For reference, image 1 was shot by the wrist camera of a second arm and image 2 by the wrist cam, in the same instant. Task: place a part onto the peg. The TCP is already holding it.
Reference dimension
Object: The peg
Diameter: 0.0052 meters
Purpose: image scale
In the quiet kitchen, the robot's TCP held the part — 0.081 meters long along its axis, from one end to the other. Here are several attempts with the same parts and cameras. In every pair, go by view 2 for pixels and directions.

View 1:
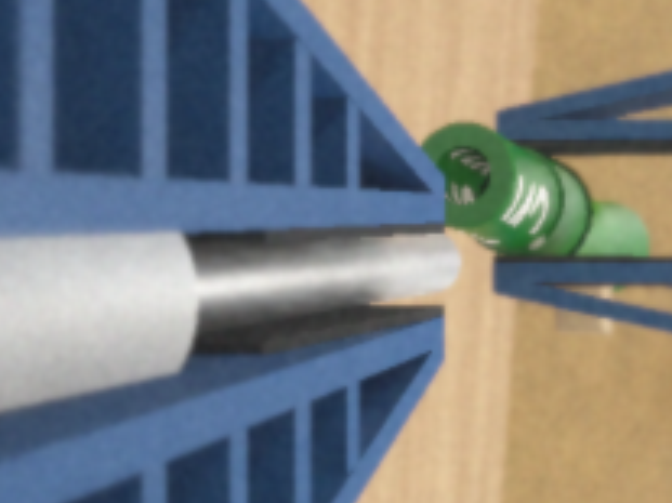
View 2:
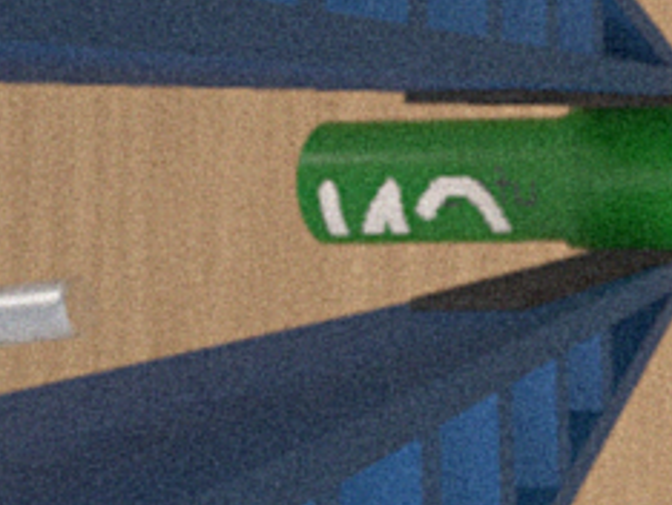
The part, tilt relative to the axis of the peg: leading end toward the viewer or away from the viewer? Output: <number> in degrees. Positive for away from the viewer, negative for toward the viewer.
0
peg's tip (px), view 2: (82, 306)
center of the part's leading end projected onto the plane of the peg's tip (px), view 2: (92, 213)

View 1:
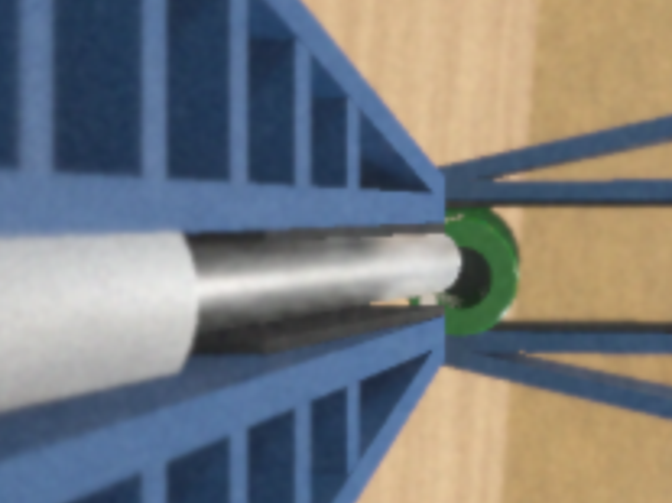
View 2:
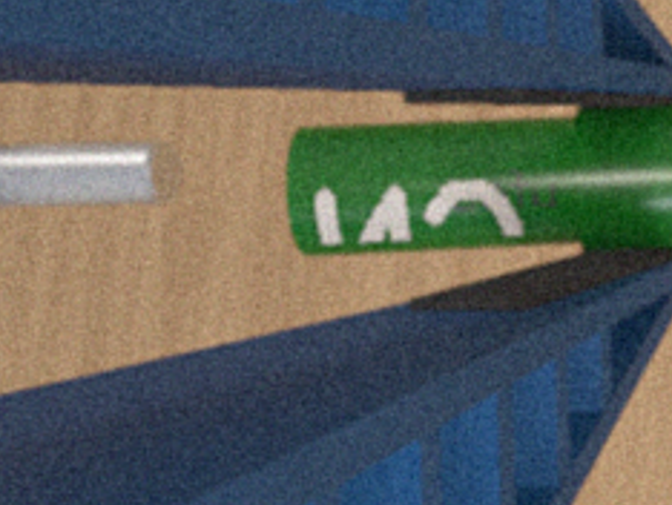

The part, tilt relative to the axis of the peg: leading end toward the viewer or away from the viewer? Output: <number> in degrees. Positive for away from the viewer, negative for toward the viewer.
-15
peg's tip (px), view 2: (167, 172)
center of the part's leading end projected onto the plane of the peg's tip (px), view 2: (170, 193)
